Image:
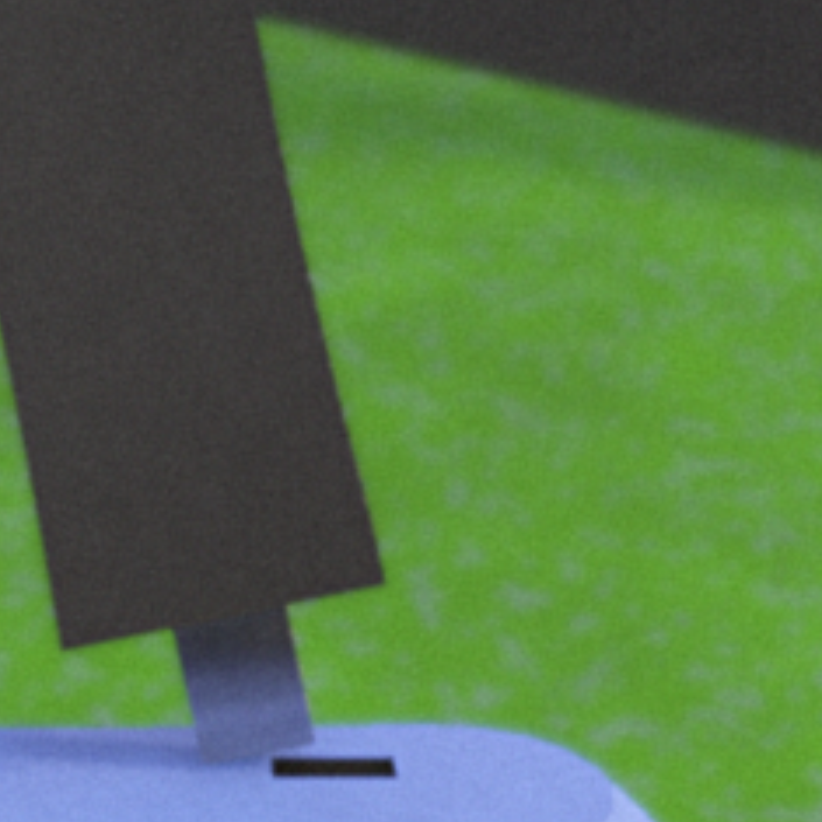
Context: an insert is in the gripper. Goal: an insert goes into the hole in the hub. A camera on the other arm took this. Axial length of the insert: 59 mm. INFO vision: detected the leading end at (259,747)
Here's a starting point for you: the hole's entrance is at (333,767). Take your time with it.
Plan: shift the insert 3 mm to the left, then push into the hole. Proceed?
No. That move goes the wrong way. Swing the insert's tail end 12.2 deg to the right and 2.8 deg nearer to the camera, pivoting on its leading end. Shift the insert 3 mm to the right. Then guide it straight in.
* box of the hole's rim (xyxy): [270, 756, 397, 778]
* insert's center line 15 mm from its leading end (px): (169,343)
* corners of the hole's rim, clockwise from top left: (270,757), (393,756), (397,777), (272,778)
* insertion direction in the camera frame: [0.02, 0.91, 0.42]
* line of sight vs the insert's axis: 70.2 deg
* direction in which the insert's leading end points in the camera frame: [0.22, 0.91, 0.35]

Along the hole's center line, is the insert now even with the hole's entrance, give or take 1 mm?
yes
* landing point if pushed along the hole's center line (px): (259,762)
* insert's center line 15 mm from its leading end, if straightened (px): (261,338)
